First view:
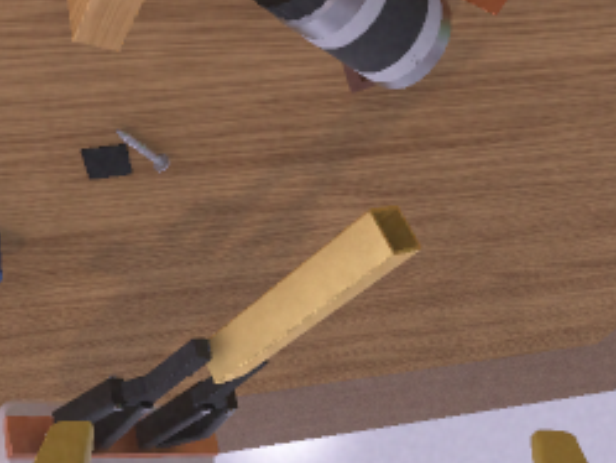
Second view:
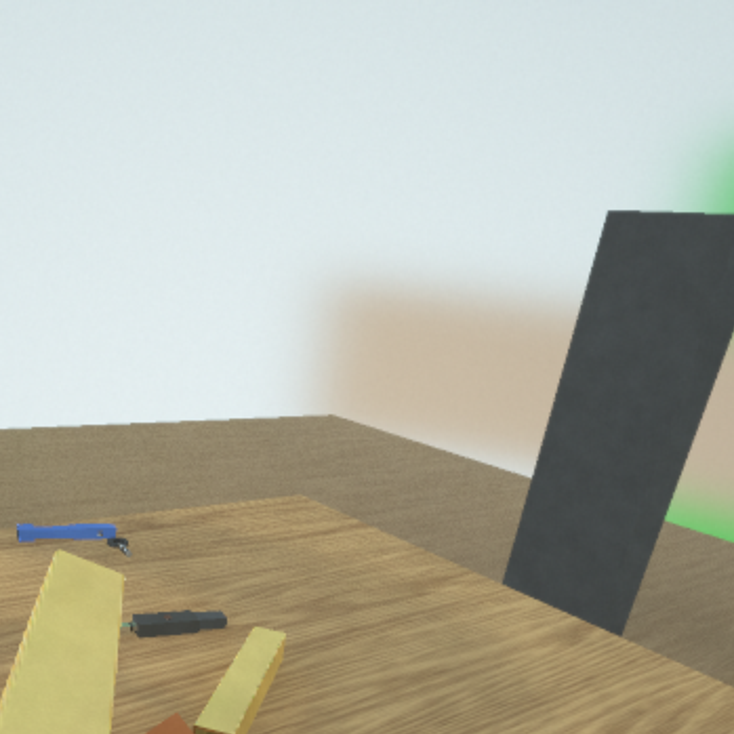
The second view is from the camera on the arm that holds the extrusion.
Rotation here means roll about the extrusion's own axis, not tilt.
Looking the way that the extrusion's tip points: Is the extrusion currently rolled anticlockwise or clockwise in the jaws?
Clockwise

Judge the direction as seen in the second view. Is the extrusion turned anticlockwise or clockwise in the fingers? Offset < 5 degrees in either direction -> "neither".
Clockwise
